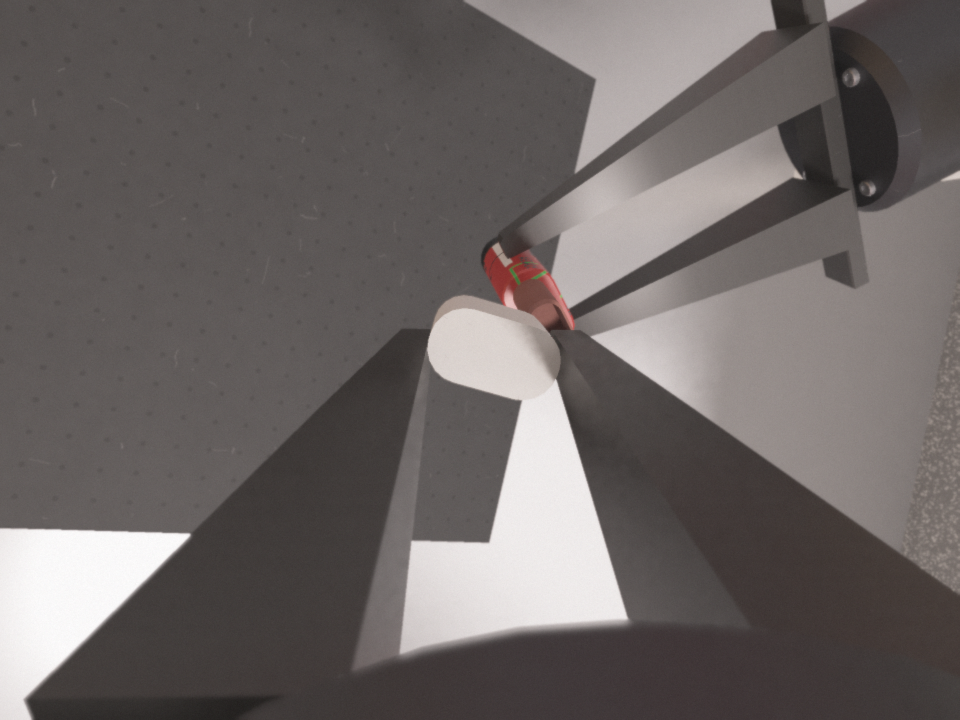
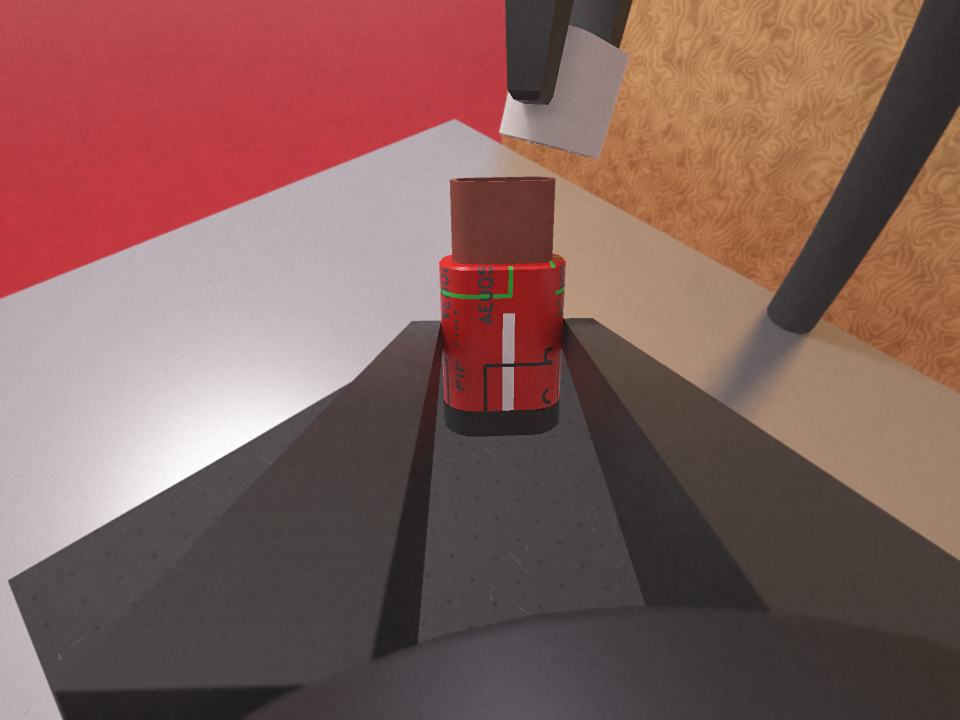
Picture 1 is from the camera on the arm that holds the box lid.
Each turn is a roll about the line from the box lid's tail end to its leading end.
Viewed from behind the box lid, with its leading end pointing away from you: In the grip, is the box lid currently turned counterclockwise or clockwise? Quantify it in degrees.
15.8° clockwise
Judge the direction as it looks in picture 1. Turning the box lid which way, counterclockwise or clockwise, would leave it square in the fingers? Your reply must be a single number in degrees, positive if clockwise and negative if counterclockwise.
-15.8
